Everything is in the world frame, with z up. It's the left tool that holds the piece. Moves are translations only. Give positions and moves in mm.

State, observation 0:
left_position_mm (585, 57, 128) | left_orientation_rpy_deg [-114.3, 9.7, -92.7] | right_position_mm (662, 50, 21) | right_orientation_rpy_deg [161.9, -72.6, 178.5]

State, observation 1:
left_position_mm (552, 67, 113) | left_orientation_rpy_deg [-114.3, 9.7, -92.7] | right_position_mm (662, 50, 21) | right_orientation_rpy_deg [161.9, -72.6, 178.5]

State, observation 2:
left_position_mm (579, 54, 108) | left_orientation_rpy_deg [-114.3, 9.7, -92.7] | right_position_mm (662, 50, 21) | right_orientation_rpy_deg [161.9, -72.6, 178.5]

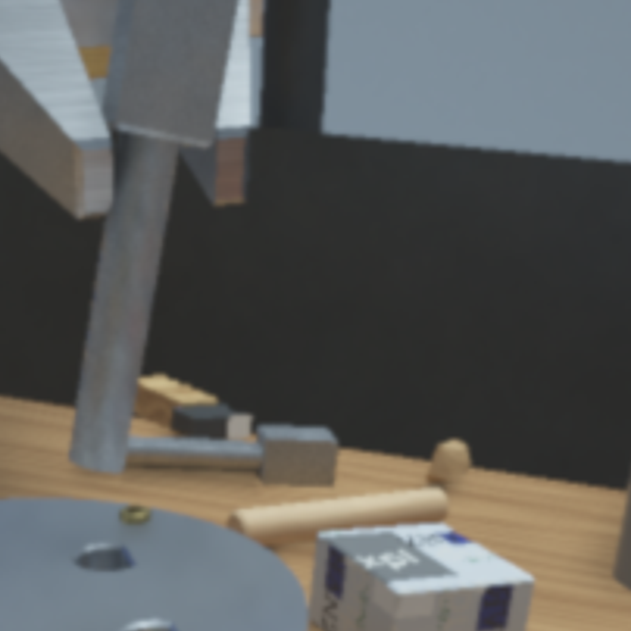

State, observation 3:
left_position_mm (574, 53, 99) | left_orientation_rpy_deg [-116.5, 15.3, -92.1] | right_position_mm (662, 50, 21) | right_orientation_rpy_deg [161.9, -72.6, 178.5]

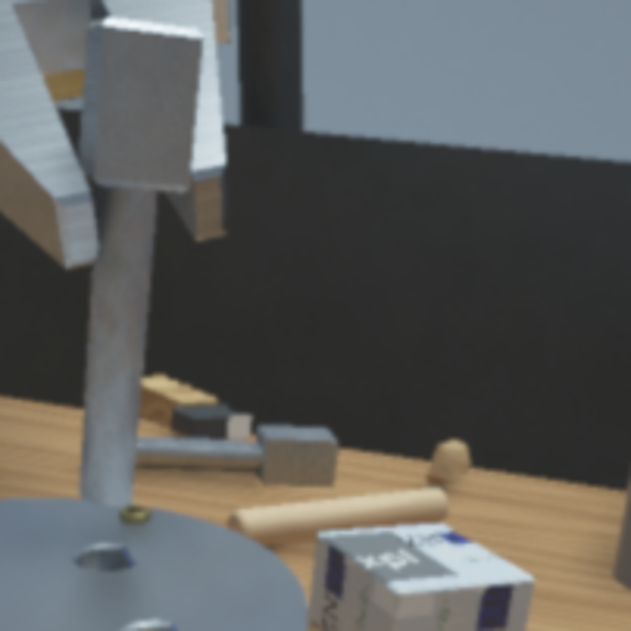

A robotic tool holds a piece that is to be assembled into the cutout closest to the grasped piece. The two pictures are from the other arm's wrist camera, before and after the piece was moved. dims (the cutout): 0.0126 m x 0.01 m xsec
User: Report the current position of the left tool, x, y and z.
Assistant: (574, 53, 99)

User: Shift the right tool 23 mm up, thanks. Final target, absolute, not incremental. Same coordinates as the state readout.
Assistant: (662, 50, 44)
